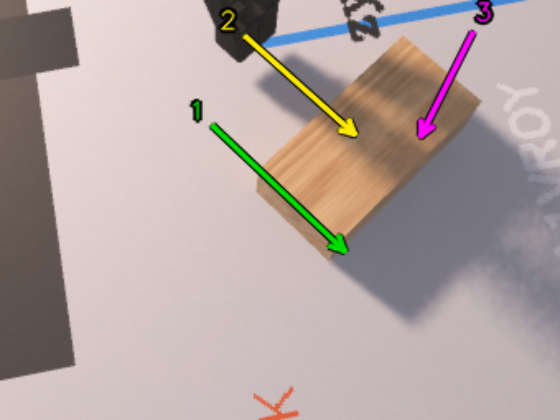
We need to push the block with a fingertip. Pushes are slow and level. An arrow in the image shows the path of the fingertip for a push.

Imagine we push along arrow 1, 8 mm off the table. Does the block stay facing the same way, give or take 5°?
No
